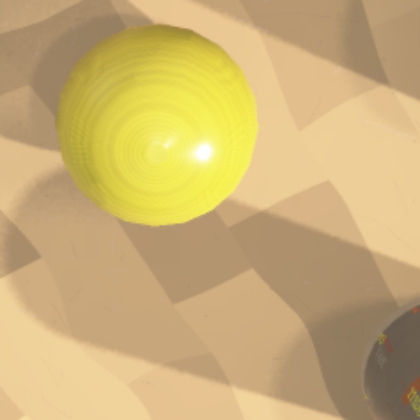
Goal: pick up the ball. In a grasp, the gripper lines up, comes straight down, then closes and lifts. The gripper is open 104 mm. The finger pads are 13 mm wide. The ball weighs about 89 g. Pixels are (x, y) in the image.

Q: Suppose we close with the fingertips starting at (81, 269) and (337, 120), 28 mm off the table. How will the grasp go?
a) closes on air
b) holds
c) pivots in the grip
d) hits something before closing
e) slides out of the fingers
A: e
